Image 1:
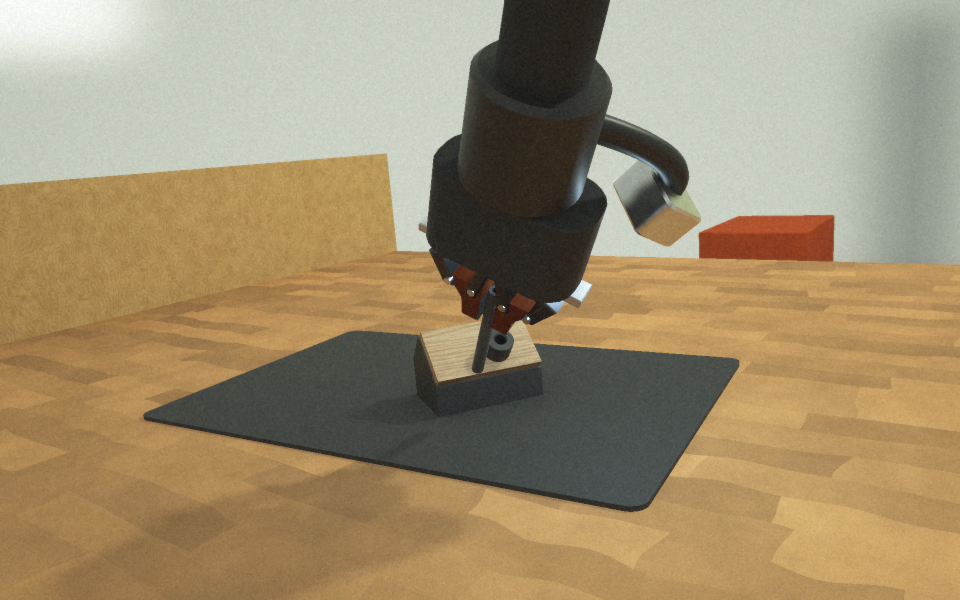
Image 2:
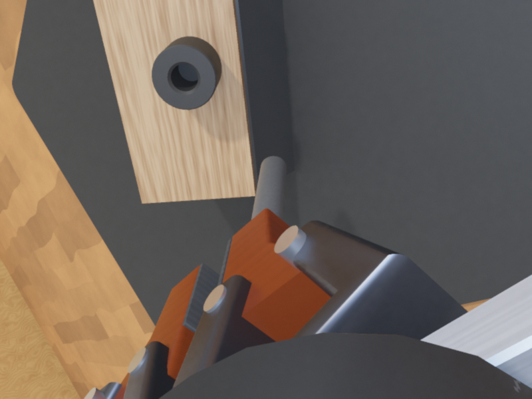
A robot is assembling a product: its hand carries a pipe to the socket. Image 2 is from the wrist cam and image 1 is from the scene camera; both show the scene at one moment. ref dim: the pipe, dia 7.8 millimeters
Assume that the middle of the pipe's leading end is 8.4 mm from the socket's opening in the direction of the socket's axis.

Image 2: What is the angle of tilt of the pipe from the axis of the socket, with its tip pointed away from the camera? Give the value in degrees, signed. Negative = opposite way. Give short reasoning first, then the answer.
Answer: If it were straight, the pipe would be seen about 25° from end-on
It's seen about 27° from end-on
Its back end leans 27 - 25 = 2° away from the camera, so its tip points towards the camera
=> -2

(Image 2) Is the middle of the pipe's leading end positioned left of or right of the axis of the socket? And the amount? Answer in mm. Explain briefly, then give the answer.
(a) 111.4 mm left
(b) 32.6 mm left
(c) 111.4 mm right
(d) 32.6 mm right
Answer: Tip at (273, 167), socket at (183, 78)
Gap along the axis ≈ 8.4 mm
Pushed straight in, it lands at (274, 156)
Its miss has a component of 108.5 px right
Scale that way ≈ 3.33 px/mm
Offset = 108.5 / 3.33 = 32.6 mm
=> d

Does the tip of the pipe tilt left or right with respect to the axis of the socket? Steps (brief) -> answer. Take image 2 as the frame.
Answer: Tip at (273, 167)
20 mm back along its center line: (269, 202)
If it were straight, that would be at (272, 199)
The difference has a component of 2.0 px left
At about 3.78 px/mm, that's 2.0 / 3.78 = 0.5 mm
Its back end leans asin(0.5 / 20) = 1° that way, so its tip points right
=> Right

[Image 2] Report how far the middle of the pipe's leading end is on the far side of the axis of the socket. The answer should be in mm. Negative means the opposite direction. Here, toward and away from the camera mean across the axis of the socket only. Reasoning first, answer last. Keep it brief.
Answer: Image 2: tip at (273, 167), socket at (183, 78)
Image 1: tip at (477, 368), socket at (500, 339)
Let g be the gap along the axis, d the offset away from image 2's camera, and s the offset to the right in image 2
s ≈ 32.5 mm
In image 2 it looks 5.2 mm out along the axis: 0.31 g + 0.89 d - 0.34 s = 5.2
In image 1 it looks -22.5 mm out along the axis: 0.61 g - 0.18 d - 0.77 s = -22.5
Solving: g = 8.6 mm, d = 15.2 mm
=> 15.2
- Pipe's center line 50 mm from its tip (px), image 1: (488, 319)
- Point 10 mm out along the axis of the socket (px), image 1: (503, 330)
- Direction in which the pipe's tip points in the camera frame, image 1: [-0.13, 0.65, 0.75]
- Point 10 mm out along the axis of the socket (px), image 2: (177, 87)
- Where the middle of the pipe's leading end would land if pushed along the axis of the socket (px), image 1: (475, 375)

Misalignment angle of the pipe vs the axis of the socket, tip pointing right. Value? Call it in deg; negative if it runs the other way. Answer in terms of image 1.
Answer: 3
